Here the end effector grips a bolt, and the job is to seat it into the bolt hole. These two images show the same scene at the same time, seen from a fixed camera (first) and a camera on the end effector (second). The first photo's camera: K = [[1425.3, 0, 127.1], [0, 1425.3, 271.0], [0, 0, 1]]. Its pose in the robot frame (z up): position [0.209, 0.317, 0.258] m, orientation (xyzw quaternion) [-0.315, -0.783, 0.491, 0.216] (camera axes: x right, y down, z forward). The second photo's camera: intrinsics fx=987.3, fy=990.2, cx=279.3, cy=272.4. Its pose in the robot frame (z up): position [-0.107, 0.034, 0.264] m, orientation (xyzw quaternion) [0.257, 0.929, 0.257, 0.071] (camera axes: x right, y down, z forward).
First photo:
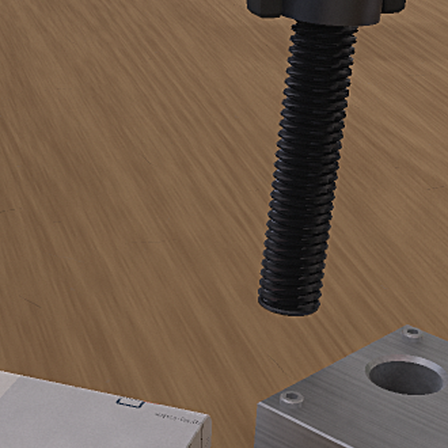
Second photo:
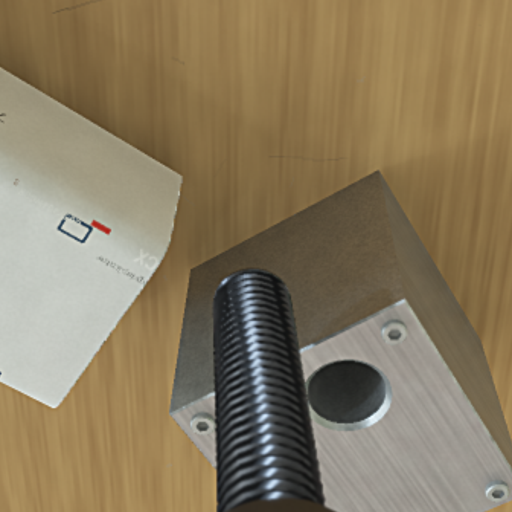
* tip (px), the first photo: [288, 305]
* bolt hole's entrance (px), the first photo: [406, 374]
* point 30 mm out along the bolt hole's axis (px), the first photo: [421, 260]
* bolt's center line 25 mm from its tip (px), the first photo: [300, 210]
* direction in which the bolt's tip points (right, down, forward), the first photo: [-0.08, 0.93, 0.36]
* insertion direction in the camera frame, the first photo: [-0.03, 0.90, 0.43]
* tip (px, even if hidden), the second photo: [252, 301]
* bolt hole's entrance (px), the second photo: [346, 396]
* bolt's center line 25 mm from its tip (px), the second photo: [258, 371]
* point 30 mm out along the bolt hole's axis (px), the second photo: [356, 493]
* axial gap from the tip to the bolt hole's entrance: 6 mm
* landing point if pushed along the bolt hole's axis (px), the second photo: [252, 284]
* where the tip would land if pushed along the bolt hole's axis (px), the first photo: [286, 327]

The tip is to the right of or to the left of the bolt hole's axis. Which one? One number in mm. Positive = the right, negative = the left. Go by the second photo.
-19

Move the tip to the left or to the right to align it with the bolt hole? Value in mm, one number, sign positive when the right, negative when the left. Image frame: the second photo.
19

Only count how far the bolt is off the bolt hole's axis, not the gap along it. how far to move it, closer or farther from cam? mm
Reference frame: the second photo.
farther, 29 mm

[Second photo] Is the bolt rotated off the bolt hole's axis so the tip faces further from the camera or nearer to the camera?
further

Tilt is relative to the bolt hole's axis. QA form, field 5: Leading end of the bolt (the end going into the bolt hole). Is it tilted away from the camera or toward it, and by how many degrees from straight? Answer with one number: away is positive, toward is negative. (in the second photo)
3°
